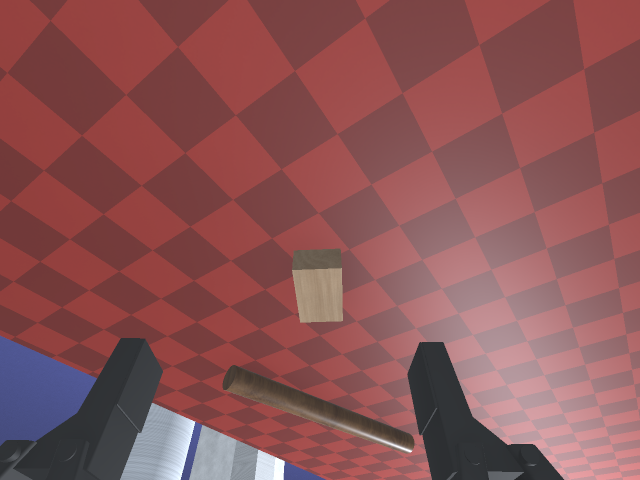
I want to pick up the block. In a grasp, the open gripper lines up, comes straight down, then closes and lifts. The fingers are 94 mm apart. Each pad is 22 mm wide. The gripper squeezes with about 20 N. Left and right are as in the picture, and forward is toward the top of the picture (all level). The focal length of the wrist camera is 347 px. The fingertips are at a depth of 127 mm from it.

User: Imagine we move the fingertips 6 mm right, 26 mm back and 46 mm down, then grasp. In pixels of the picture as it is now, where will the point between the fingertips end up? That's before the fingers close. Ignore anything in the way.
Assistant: (305, 300)

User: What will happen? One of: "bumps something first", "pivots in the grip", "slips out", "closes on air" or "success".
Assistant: success
